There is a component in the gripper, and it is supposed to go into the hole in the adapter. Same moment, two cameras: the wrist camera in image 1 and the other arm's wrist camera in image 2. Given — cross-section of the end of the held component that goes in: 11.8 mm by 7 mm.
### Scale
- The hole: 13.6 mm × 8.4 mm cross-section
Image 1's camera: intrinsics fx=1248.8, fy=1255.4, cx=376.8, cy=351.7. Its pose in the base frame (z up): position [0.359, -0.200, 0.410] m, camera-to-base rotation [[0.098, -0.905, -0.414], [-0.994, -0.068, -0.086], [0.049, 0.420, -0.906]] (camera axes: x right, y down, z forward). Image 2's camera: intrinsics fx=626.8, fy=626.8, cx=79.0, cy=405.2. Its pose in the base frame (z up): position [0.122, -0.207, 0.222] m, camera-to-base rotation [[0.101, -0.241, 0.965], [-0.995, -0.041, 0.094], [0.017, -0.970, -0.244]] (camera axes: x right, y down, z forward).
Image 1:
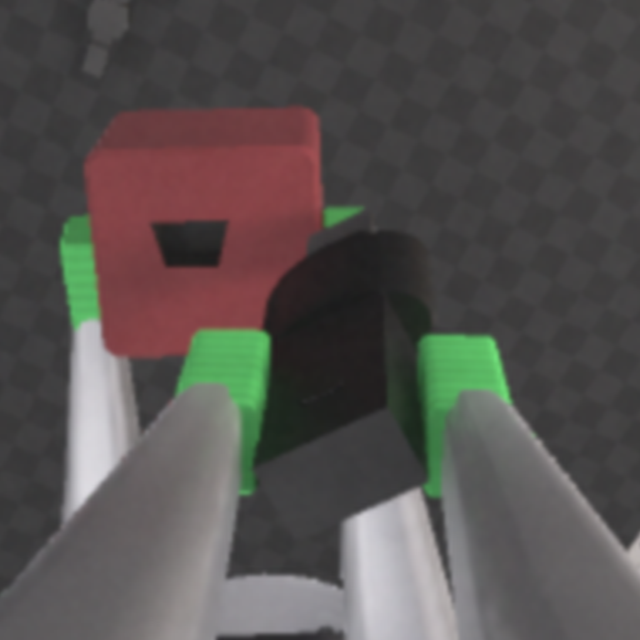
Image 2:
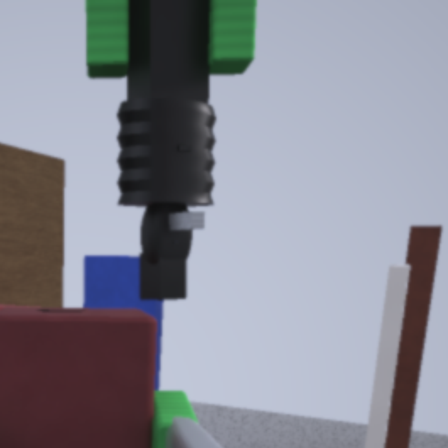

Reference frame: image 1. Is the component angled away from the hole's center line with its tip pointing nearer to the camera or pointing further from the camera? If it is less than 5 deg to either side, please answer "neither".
neither
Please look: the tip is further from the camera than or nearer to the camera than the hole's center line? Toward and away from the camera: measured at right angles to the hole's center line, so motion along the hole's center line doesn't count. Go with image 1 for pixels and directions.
nearer
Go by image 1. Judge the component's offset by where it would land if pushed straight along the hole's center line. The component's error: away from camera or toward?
Toward the camera.
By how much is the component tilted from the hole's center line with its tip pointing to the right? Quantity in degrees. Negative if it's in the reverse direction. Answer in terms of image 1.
2
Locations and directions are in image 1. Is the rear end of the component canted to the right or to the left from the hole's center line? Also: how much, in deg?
2 deg left
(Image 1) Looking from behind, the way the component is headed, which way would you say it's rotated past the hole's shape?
Counterclockwise.
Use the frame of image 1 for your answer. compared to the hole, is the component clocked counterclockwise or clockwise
counterclockwise
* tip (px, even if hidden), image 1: [348, 237]
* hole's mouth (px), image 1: [190, 244]
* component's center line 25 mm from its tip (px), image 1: [346, 291]
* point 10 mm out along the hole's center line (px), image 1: [185, 263]
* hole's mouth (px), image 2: [61, 310]
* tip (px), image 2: [165, 299]
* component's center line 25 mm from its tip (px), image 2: [166, 198]
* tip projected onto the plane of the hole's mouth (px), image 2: [165, 311]
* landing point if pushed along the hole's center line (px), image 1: [347, 232]
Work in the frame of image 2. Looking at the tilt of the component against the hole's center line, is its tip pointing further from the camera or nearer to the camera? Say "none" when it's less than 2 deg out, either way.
none
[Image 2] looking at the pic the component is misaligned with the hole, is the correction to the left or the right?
to the left
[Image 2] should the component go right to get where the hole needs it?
no
